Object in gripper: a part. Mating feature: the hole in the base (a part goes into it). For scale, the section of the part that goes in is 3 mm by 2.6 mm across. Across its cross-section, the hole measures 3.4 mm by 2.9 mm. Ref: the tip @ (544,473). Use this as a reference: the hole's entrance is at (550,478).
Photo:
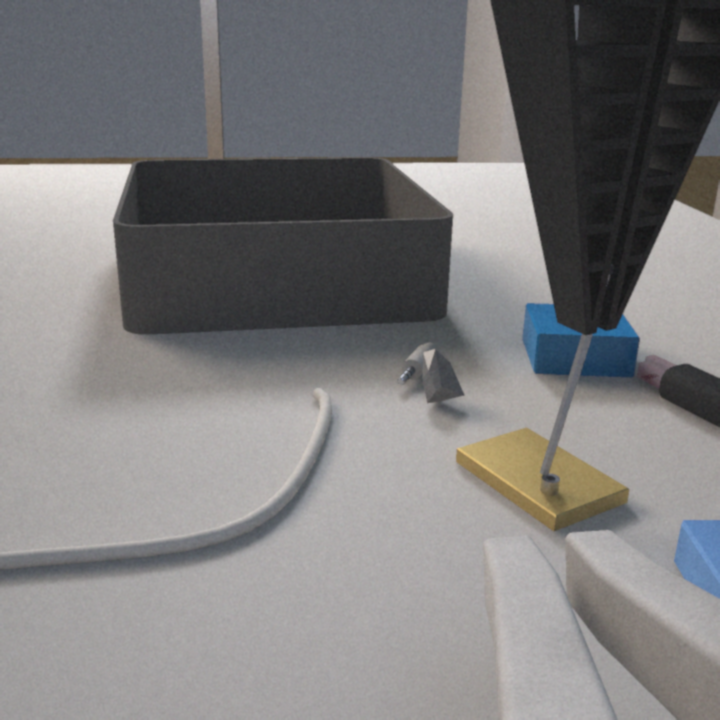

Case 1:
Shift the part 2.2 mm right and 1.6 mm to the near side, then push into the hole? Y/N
No. Tilt the part's rear end 9 deg left, pivoting on its tip. Then make that move, and push it straight in.
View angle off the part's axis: 60 deg
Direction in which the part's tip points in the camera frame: [-0.16, 0.89, 0.43]
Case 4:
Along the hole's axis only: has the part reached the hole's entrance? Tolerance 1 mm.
Yes
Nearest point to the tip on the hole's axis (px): (550,477)
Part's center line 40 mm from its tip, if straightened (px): (558,356)
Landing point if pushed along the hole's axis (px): (544,474)
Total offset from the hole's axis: 2.7 mm
